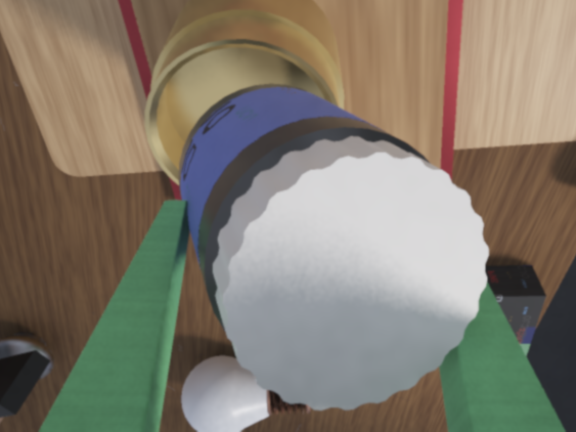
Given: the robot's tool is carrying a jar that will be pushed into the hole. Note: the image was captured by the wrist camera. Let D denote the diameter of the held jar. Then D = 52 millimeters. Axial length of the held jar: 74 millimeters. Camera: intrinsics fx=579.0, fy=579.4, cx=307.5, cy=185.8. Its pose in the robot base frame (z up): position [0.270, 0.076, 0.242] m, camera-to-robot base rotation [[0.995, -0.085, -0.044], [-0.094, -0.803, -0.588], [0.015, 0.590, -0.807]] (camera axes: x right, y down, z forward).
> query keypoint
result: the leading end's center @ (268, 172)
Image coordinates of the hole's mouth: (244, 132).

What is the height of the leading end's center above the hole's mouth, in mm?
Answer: 27
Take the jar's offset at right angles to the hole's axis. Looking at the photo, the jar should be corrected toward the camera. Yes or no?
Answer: No
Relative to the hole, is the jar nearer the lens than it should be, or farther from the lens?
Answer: Nearer
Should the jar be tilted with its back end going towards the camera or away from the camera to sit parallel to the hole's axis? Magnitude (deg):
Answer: 20 degrees away
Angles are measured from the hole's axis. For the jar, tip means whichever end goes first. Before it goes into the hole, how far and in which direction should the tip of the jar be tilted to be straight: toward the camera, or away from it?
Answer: 20° toward the camera
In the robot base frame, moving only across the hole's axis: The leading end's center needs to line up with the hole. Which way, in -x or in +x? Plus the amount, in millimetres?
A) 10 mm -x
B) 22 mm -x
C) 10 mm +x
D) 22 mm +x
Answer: A
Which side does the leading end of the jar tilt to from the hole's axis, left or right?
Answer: Left
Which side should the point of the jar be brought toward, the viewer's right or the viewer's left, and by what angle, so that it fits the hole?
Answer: The viewer's right, 13°
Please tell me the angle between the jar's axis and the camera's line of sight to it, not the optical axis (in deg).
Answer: 21
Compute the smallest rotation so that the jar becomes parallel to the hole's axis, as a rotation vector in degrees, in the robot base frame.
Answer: [16, -18, 0]
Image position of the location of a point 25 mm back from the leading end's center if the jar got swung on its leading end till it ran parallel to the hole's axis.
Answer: (264, 227)
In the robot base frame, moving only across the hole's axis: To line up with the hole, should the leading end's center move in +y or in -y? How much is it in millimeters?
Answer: 2 mm -y
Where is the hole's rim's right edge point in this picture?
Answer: (330, 142)
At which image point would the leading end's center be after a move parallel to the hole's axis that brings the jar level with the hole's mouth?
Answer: (272, 125)
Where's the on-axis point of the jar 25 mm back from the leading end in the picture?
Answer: (290, 199)
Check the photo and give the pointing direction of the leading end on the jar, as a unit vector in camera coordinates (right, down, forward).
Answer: [-0.29, -0.30, 0.91]
